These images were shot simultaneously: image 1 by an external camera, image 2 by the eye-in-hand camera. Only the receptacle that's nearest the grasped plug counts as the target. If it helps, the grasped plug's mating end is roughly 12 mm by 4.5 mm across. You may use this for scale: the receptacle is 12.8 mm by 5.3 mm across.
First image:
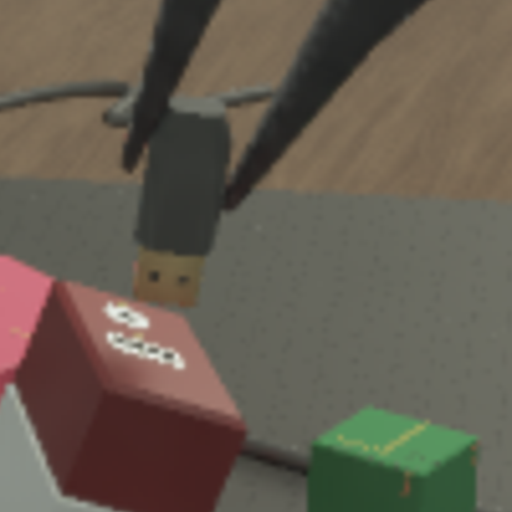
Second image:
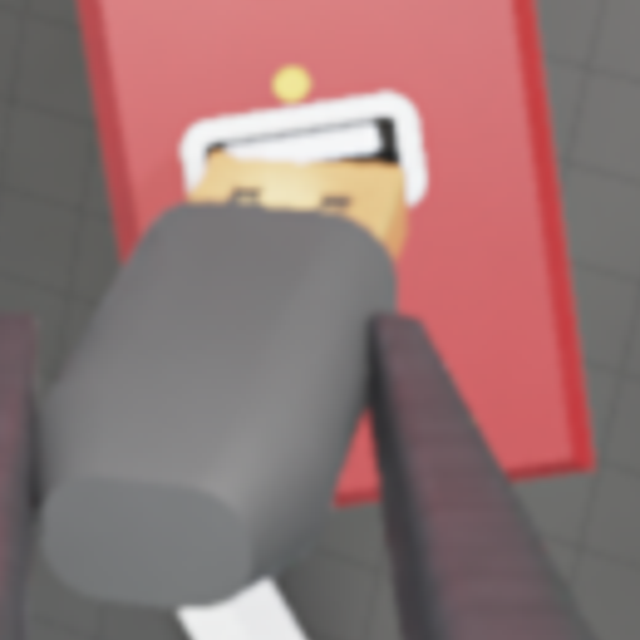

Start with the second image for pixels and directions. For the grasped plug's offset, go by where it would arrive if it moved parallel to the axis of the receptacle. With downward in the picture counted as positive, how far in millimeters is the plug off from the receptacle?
-0.7 mm

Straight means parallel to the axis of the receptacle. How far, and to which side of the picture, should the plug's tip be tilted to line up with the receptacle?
13.5° to the left

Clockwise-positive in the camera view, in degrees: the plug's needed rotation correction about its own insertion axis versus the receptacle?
-9.6°

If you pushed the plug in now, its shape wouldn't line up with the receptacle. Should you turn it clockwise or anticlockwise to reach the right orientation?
Turn it anticlockwise.

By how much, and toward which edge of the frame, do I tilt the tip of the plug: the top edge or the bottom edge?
10.9° toward the bottom edge

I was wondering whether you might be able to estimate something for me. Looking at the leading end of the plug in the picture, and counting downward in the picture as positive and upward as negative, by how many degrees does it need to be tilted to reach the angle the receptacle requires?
+10.9°
